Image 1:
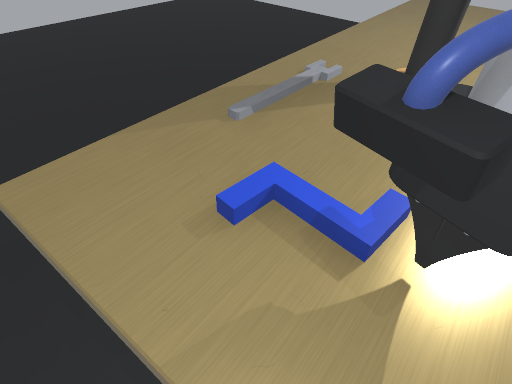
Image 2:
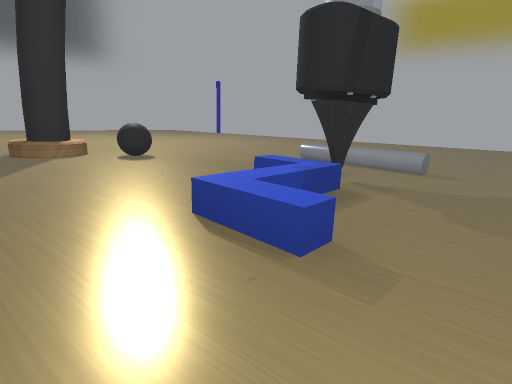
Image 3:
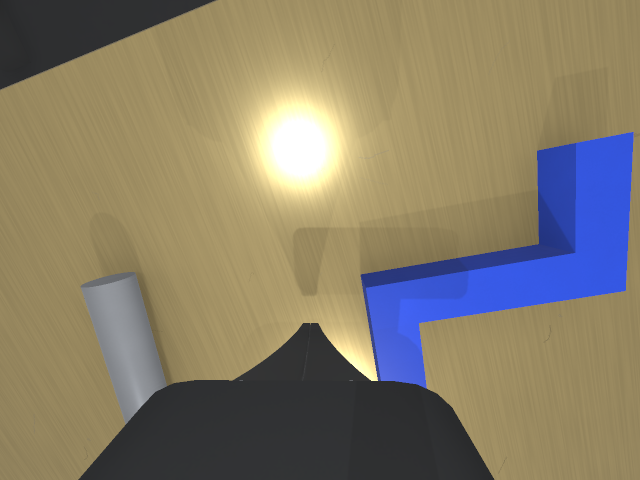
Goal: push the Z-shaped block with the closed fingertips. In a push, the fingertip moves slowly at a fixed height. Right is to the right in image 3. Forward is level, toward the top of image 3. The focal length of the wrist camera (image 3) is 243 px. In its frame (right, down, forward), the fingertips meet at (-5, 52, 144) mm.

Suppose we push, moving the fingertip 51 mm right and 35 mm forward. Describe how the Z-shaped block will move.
It slides, and turns clockwise by about 10° (seen from above).

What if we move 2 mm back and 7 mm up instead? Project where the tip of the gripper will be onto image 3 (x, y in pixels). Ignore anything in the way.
(310, 337)

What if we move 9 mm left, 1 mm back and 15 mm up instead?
(291, 343)

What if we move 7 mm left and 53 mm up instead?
(284, 403)

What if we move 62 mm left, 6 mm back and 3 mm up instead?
(206, 337)

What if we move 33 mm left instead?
(256, 326)
